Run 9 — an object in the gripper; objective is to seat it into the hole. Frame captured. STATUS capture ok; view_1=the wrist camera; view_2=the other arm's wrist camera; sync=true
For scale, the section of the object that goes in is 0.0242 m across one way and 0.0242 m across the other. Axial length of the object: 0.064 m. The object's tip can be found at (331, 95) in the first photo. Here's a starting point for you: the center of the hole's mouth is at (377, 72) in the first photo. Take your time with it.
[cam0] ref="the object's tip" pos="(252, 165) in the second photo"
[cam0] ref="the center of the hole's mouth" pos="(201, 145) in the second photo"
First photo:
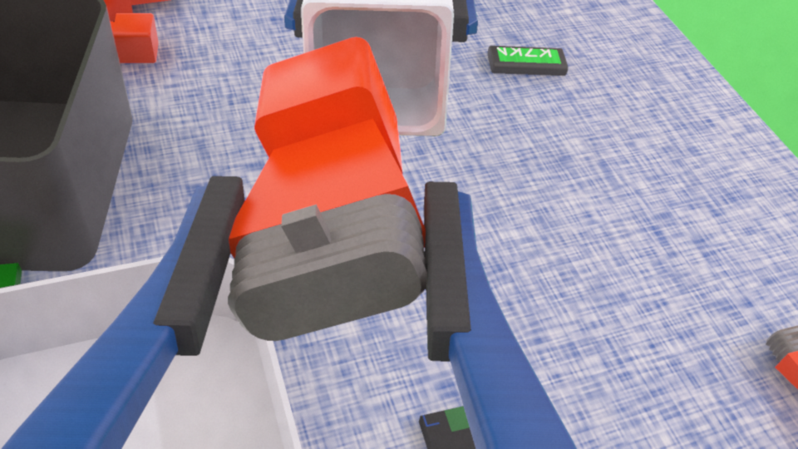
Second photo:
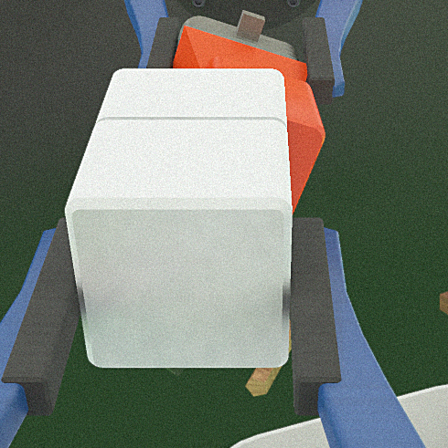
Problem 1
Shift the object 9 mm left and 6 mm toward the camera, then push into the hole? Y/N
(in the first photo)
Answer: No. That move goes the wrong way. Swing the object's rear end 4 degrees left, pivoting on its tip. Roll it 19 degrees clockwise, as seen from its rear end. Shift the object 9 mm right and 6 mm toward the camera. Then slide it straight in.

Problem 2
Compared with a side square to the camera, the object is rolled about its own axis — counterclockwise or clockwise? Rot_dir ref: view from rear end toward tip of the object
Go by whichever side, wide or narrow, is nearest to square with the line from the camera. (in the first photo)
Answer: counterclockwise

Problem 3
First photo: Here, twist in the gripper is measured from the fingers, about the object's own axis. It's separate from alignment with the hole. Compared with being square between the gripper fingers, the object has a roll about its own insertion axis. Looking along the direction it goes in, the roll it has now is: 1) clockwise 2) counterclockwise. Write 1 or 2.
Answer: 2

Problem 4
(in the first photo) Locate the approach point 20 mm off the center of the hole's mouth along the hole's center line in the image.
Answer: (373, 118)

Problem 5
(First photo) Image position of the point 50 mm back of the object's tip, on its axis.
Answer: (329, 239)

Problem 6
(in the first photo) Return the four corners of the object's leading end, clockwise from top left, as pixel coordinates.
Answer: (262, 67), (363, 34), (396, 122), (303, 151)

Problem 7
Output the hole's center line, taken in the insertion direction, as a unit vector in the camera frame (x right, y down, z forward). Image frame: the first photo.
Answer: [0.00, -0.61, 0.79]

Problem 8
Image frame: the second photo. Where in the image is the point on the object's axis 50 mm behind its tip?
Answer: (239, 72)

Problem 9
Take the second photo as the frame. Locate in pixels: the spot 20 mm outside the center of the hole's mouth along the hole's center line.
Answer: (206, 101)

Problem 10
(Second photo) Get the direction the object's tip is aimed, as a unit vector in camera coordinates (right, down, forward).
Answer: [0.07, 0.55, -0.83]

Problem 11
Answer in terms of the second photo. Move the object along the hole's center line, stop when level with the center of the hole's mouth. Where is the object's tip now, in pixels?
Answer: (252, 168)

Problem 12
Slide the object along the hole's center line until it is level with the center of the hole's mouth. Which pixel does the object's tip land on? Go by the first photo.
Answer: (332, 93)

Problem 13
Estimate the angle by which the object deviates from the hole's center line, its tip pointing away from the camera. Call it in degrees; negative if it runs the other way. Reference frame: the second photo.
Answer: -1

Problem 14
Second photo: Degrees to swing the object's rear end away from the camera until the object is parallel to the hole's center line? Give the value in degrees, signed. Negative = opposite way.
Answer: -1

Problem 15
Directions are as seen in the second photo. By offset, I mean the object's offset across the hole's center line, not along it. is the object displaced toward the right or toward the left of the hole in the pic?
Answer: toward the right

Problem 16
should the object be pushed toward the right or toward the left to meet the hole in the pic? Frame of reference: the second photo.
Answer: toward the left
